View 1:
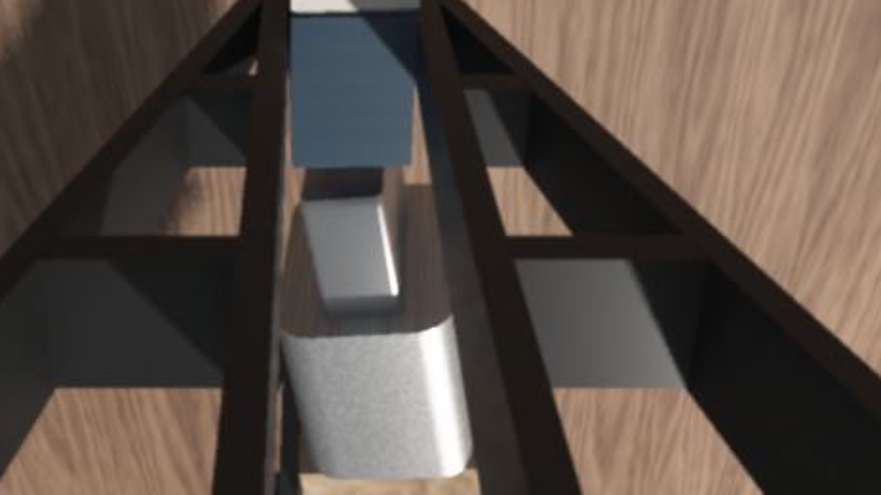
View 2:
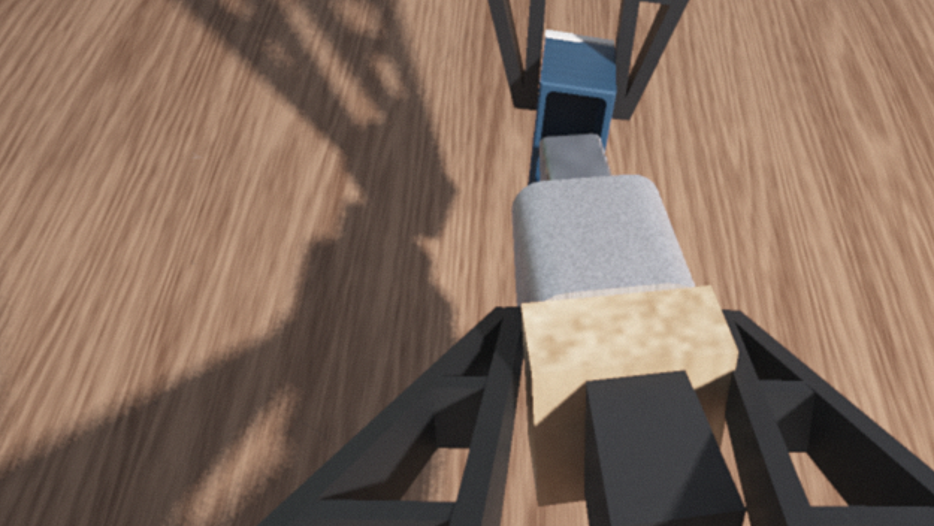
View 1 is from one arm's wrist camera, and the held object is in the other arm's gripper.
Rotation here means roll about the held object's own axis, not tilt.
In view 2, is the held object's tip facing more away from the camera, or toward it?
Away
